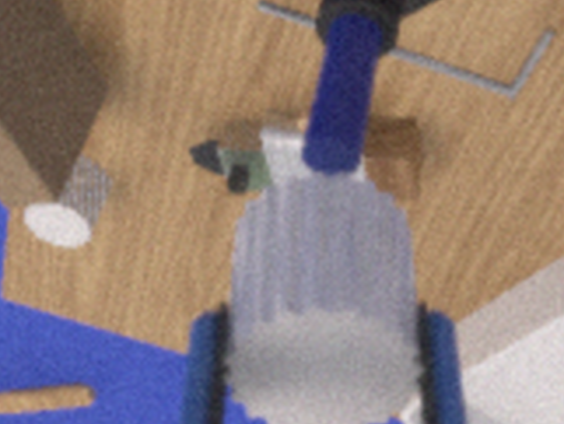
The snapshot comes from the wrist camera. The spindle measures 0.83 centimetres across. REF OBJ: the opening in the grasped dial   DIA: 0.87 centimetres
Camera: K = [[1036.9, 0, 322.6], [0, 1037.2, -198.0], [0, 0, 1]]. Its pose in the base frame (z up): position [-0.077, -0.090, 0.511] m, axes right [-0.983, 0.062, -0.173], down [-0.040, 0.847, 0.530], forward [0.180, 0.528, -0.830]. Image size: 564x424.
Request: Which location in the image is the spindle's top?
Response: (330, 158)
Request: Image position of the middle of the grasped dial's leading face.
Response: (323, 235)
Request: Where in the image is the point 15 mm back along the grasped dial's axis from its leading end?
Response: (323, 344)
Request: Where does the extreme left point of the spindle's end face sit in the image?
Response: (300, 151)
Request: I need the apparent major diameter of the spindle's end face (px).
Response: 61 px
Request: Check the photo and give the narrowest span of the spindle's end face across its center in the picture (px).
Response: 39 px
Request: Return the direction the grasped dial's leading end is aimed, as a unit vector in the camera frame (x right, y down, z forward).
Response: [0.00, -0.45, 0.89]
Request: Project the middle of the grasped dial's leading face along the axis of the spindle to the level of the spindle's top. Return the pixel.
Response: (339, 151)
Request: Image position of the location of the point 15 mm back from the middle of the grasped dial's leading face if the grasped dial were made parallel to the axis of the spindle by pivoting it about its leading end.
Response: (300, 350)
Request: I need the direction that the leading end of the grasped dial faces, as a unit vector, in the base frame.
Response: [0.18, 0.09, -0.98]
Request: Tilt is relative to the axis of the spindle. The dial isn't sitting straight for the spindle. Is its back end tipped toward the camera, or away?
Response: Toward
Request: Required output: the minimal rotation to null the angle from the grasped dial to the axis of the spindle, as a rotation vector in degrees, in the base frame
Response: [-5, 10, 0]
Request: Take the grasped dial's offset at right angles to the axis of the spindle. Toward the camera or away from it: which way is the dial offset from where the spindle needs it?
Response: Toward
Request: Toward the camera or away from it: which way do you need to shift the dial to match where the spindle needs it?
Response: Away
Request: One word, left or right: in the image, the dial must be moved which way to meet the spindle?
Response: left
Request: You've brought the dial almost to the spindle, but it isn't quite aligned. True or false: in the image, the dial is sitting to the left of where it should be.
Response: False
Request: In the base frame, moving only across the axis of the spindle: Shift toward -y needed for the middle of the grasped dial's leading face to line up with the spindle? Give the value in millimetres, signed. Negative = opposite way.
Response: -1.6
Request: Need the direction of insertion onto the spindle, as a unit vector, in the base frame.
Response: [0.00, 0.00, -1.00]
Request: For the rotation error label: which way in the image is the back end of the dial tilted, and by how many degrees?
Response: Right, 9°
